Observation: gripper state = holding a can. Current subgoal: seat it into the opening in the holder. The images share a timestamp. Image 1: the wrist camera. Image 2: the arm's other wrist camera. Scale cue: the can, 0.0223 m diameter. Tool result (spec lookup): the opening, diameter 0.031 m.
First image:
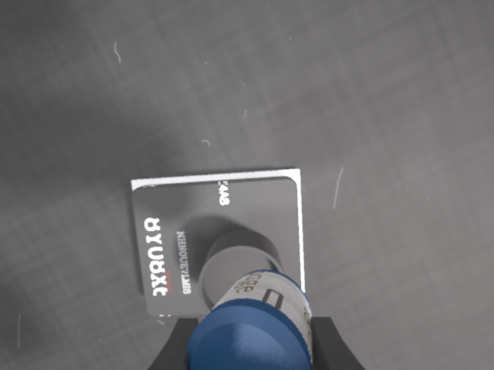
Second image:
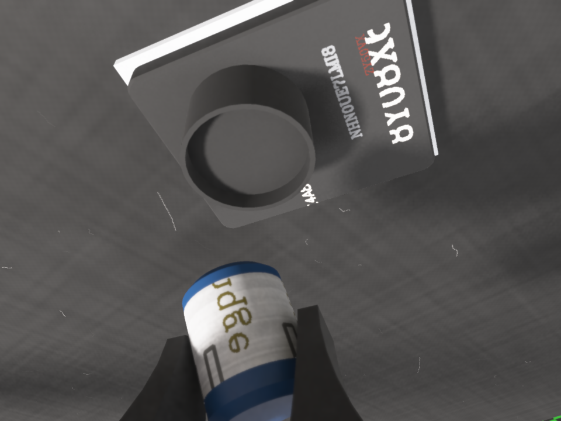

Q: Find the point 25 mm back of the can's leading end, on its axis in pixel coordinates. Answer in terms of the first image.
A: (246, 367)
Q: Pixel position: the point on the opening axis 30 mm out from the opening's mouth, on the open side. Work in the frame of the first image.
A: (238, 350)
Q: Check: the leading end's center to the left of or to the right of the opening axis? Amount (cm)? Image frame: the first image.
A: Right, 0.82 cm
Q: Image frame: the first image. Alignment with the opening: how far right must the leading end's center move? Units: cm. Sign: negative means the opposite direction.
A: -0.82
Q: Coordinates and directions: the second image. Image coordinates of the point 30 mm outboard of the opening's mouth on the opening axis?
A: (247, 256)
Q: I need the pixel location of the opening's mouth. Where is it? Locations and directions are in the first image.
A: (242, 288)
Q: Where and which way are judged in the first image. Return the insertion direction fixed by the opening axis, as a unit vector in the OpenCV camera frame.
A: [0.02, -0.14, 0.99]
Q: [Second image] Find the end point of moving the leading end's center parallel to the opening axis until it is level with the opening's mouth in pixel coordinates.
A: (233, 199)
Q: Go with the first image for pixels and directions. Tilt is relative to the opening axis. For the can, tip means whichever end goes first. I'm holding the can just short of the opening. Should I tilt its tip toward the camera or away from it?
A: Toward the camera.
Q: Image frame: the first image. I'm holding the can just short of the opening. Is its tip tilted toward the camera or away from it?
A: Away from the camera.
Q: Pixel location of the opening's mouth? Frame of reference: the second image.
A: (248, 163)
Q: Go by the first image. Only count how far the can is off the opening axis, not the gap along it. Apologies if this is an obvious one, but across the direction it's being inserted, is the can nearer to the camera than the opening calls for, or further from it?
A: nearer
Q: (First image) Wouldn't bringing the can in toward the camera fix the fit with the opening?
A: No
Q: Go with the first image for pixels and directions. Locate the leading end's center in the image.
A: (268, 310)
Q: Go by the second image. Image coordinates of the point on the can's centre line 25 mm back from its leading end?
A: (263, 395)
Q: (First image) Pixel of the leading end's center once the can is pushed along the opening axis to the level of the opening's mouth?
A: (263, 262)
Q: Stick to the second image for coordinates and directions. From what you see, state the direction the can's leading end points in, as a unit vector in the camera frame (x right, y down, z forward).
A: [-0.32, -0.75, 0.57]
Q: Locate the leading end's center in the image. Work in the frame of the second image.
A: (230, 284)
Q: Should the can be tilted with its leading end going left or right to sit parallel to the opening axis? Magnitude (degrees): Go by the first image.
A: Left, 13°
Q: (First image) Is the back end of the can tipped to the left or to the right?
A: left
